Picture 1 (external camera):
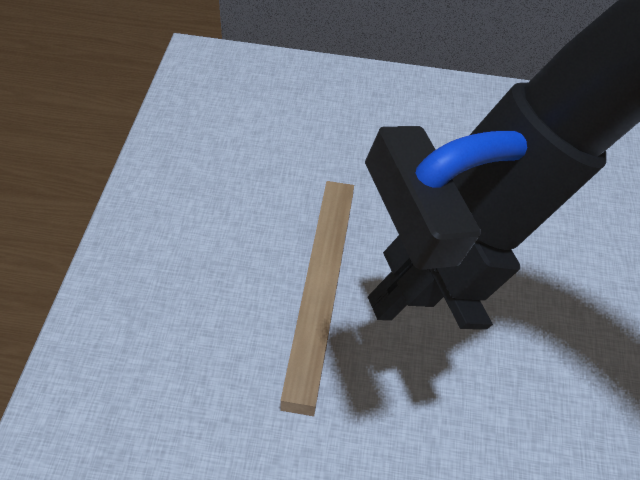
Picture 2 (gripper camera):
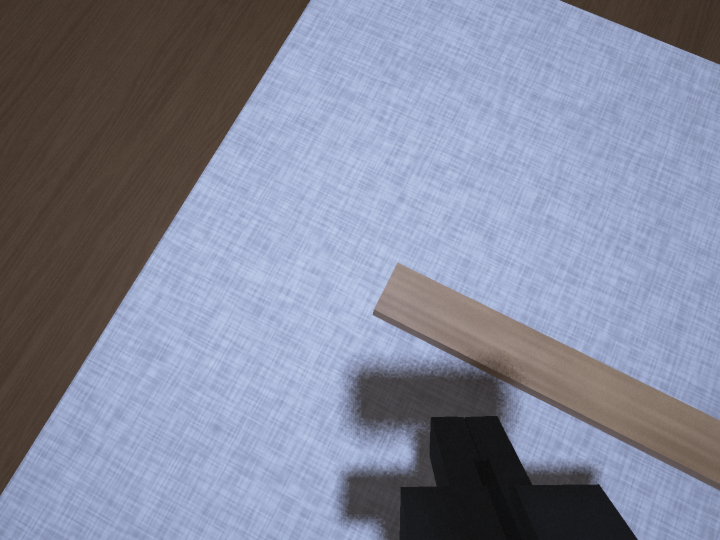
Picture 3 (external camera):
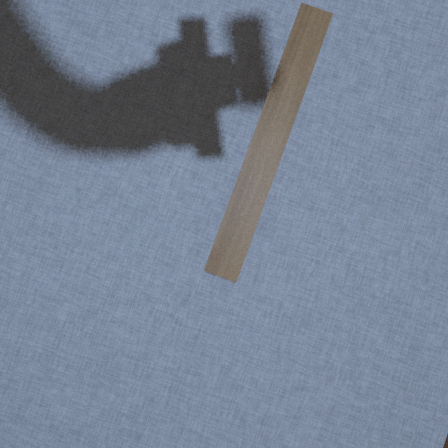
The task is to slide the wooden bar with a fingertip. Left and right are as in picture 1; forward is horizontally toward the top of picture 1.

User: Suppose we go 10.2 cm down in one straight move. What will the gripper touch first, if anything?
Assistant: The table
